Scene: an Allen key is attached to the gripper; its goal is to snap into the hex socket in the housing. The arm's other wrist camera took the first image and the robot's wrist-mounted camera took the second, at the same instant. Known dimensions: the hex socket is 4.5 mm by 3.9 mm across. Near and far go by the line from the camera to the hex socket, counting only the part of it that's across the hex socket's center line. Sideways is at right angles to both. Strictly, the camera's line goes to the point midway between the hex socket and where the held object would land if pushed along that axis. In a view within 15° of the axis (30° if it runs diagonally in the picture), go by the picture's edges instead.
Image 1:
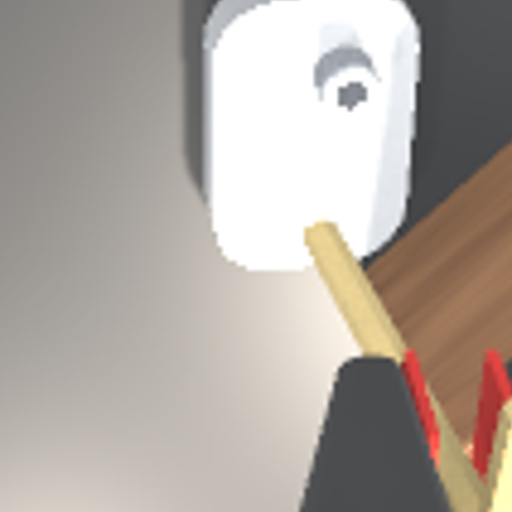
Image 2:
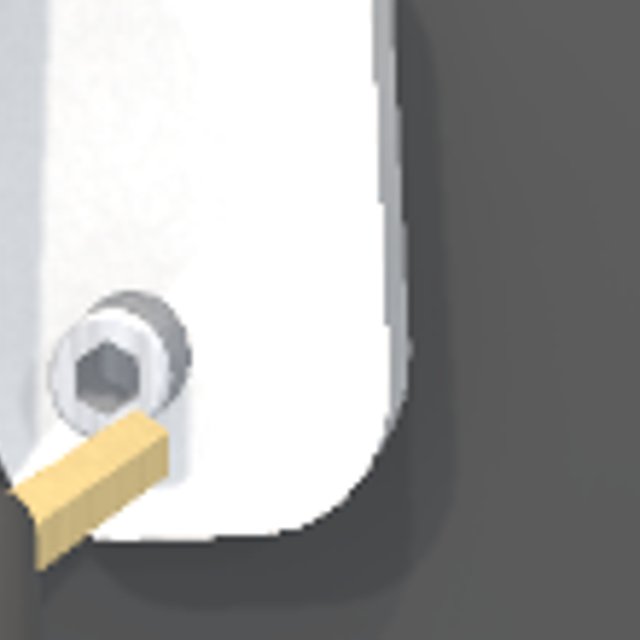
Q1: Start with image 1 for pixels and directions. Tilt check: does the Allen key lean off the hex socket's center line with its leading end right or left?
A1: Left
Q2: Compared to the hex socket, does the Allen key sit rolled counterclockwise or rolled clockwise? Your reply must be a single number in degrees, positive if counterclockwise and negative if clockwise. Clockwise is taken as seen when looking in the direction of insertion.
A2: -2.9
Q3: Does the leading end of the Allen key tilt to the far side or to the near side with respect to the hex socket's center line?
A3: Near side
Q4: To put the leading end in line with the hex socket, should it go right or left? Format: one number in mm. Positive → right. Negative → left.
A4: 9.3
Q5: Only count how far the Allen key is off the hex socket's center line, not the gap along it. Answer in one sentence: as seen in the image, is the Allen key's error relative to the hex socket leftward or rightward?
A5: Its error is leftward.
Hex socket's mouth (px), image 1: [351, 95]
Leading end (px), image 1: [318, 232]
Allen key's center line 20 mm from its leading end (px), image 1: [380, 344]
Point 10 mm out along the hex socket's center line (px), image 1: [370, 138]
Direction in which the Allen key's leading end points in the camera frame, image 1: [-0.24, -0.68, 0.69]
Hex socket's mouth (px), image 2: [107, 378]
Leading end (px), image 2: [138, 450]
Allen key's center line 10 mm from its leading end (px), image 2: [53, 508]
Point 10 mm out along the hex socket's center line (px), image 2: [55, 427]
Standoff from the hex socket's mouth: 23.9 mm
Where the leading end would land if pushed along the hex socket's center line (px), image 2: [249, 328]
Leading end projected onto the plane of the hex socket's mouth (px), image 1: [279, 120]
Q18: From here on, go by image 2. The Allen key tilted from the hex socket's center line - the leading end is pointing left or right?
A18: Right
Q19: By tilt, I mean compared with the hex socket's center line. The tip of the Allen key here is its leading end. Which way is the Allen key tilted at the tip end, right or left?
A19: Right
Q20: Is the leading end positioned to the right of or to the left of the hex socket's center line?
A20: Right
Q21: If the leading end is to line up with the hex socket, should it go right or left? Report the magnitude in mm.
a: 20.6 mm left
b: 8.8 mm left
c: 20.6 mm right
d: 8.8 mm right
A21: b
